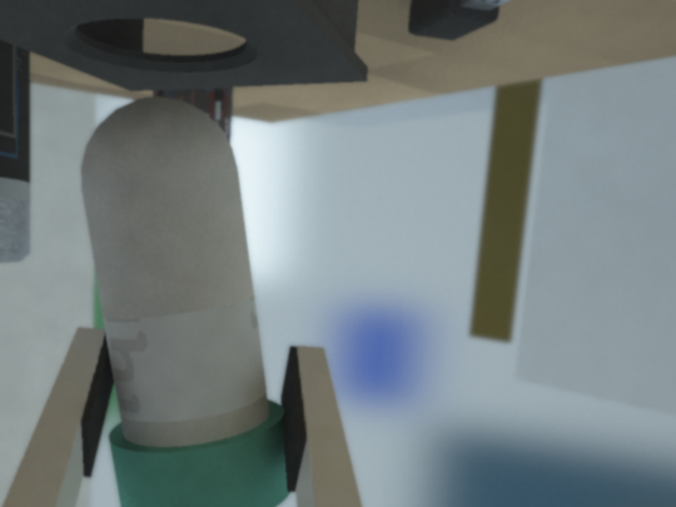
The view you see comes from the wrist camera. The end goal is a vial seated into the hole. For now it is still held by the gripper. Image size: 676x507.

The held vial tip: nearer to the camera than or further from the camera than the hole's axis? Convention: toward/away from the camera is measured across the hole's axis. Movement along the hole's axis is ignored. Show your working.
Tip at (148, 100), hole at (161, 49)
Gap along the axis ≈ 7.8 mm
Pushed straight in, it lands at (149, 53)
Its miss has a component of 5.4 px further from the camera
Scale that way ≈ 1.5 px/mm
Offset = 5.4 / 1.5 = 3.6 mm
Final answer: further
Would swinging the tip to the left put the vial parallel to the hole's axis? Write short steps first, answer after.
Tip at (148, 100)
50 mm back along its center line: (189, 374)
If it were straight, that would be at (141, 377)
The difference has a component of 47.7 px to the right
At about 5.3 px/mm, that's 47.7 / 5.3 = 9.0 mm
Its rear end leans asin(9.0 / 50) = 10° that way, so its tip points to the left
Final answer: no
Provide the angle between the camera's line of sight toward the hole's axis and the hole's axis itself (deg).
76
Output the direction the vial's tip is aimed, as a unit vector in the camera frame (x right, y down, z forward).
[-0.13, -0.97, -0.19]
